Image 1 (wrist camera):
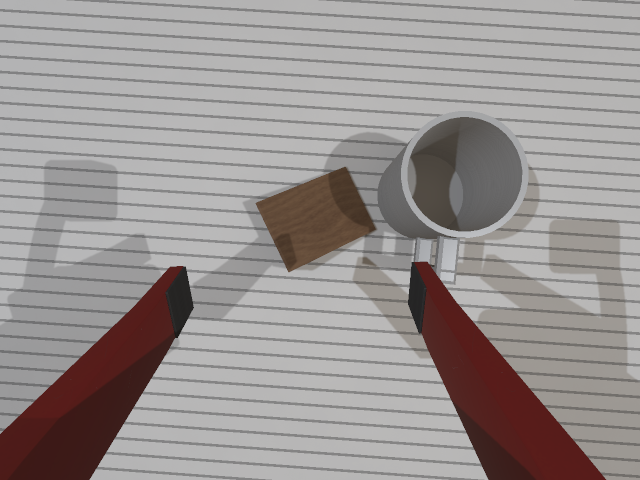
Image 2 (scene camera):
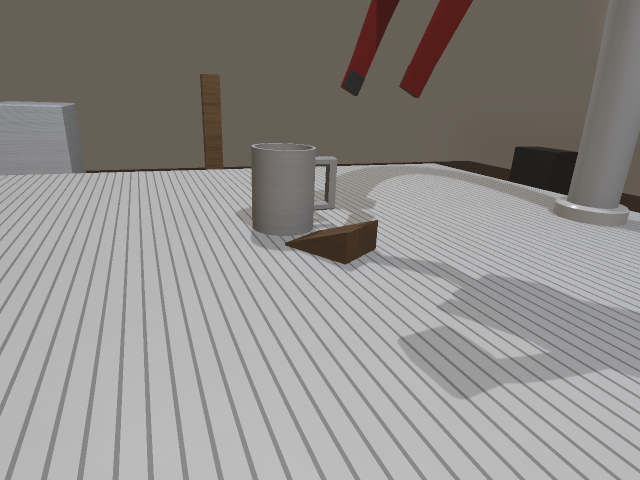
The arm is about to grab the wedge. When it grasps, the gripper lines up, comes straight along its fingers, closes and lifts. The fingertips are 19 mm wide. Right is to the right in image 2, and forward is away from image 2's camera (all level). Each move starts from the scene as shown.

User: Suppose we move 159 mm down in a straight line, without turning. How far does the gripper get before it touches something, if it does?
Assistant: About 149 mm

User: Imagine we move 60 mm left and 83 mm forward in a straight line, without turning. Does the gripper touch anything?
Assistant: No.

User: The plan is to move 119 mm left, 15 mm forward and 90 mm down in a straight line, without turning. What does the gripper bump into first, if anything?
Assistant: The mug

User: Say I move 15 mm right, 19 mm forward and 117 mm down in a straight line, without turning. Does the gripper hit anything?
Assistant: No.
